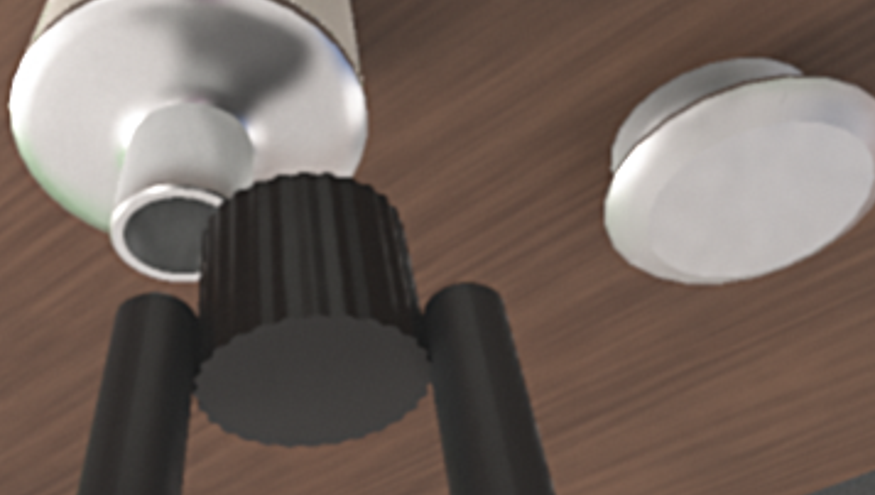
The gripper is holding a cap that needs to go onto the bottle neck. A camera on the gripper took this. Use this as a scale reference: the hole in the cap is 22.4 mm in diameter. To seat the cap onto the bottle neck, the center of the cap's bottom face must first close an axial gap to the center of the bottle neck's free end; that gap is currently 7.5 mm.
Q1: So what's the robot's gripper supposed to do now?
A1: Shift the cap 17 mm left and 8 mm away from the camera. Then guide it straight on.

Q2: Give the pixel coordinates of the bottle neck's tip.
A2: (181, 237)

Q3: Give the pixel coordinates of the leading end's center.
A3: (303, 243)

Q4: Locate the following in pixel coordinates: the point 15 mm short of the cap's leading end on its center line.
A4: (311, 342)

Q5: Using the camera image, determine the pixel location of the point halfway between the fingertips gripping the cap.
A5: (310, 315)

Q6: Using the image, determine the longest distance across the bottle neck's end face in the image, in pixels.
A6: 136

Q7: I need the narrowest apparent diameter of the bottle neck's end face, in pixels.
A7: 91

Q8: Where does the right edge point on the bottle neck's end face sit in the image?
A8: (248, 238)

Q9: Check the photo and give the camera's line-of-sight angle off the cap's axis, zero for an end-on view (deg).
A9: 51

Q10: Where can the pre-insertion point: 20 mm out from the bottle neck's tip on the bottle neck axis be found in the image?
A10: (167, 360)

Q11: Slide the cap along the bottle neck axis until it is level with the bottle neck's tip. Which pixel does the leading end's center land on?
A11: (301, 202)
